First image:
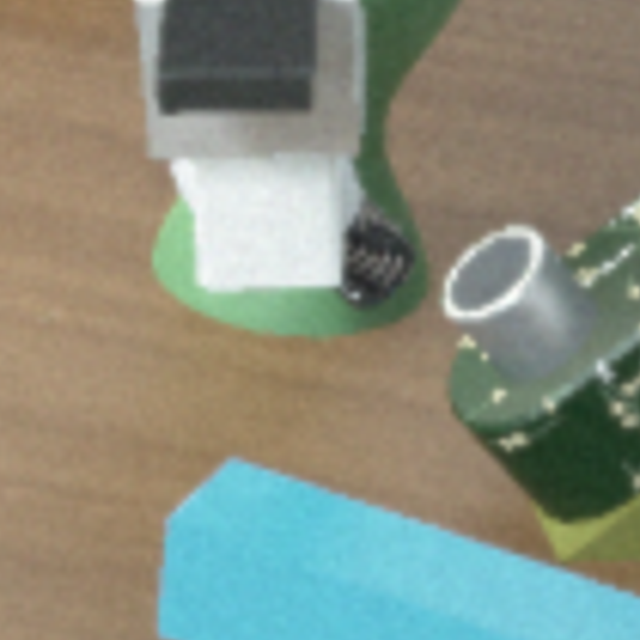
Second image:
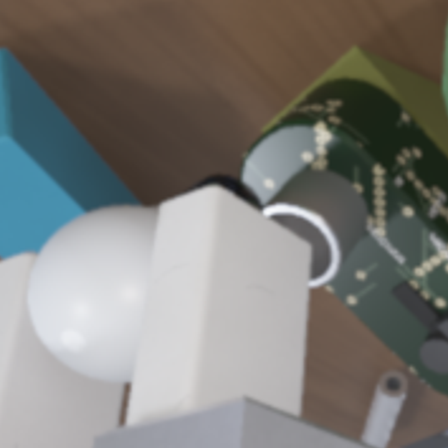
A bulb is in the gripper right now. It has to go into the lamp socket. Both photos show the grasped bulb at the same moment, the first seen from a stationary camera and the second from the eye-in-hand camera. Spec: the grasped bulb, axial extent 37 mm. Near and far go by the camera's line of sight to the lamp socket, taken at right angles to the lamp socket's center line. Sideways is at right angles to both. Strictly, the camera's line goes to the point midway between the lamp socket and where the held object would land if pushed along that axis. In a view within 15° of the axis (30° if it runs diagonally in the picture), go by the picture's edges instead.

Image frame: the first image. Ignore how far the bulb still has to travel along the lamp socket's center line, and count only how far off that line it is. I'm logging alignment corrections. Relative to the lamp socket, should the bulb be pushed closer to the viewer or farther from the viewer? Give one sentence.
It should be pushed closer to the viewer.
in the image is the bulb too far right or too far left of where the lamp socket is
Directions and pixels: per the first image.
too far left
